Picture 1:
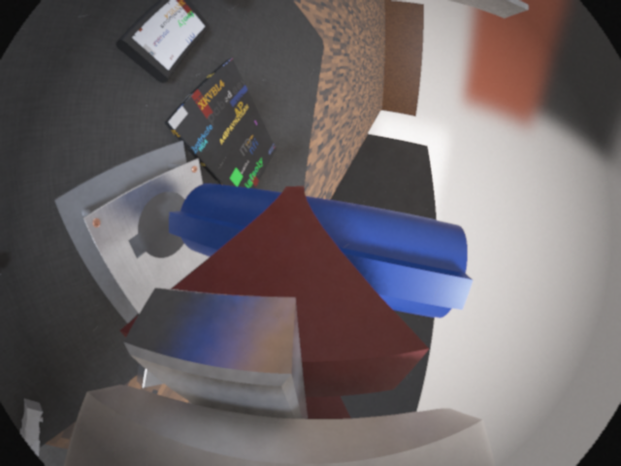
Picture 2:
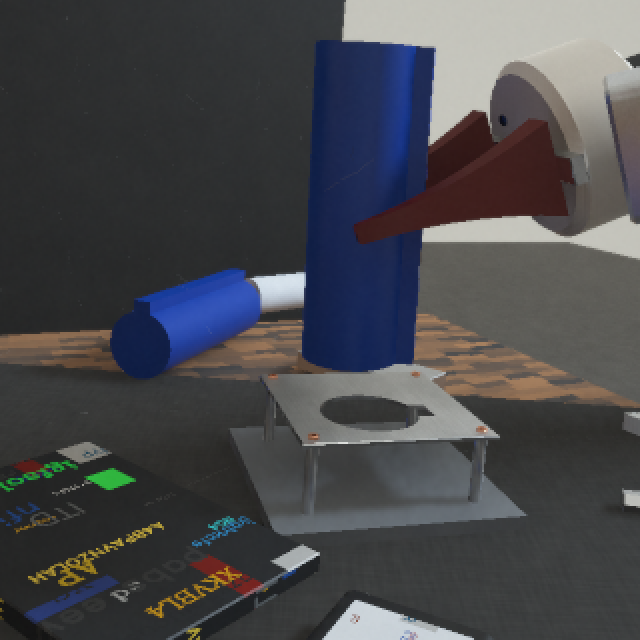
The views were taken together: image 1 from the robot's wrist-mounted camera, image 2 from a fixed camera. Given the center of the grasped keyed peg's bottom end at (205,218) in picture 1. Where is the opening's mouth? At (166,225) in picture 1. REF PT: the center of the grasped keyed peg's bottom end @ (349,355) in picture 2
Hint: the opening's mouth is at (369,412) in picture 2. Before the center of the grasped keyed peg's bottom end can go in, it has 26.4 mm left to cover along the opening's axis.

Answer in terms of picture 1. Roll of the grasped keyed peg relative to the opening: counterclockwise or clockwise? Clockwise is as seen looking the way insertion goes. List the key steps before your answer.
Across its tip, its midline runs from (203,251) to (208,183)
Matched to the opening, that would run from (213,245) to (197,186)
So it's rolled about 25° clockwise
Final answer: Clockwise
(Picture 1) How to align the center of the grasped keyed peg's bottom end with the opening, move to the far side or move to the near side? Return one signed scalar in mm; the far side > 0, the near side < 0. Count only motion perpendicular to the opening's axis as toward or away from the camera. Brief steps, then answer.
Picture 1: tip at (205,218), opening at (166,225)
Picture 2: tip at (349,355), opening at (369,412)
Let g be the gap along the axis, d the offset away from picture 1's camera, and s the offset downward in picture 1
s ≈ -12.1 mm
In picture 1 it looks 19.4 mm out along the axis: 0.59 g + 0.81 d + 0.06 s = 19.4
In picture 2 it looks 21.9 mm out along the axis: 0.94 g + 0.14 d + 0.31 s = 21.9
Solving: g = 26.5 mm, d = 5.6 mm
Final answer: -5.6
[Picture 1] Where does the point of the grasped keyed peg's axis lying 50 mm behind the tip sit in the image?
(283,236)
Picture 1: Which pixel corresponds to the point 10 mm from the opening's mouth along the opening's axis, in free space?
(175,229)
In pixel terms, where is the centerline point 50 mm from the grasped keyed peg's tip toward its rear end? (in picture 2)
(356,234)
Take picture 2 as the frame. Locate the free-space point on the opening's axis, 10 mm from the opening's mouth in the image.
(371,389)
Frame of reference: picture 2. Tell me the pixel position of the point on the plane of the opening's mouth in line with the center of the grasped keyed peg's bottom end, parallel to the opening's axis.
(344,417)
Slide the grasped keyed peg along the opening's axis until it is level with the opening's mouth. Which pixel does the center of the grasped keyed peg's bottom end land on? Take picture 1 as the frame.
(179,209)
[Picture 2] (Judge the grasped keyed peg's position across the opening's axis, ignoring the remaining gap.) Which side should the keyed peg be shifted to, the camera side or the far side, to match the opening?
The far side, 8.5 mm.
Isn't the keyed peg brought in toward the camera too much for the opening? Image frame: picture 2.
Yes
